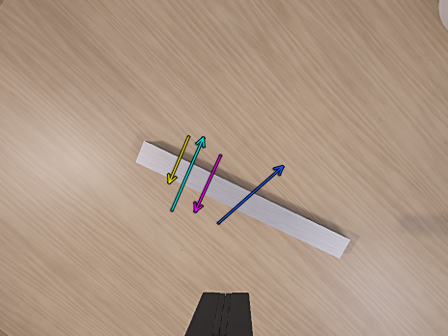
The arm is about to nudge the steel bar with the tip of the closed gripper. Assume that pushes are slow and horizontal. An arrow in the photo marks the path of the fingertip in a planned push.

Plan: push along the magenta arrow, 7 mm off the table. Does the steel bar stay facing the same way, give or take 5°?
No
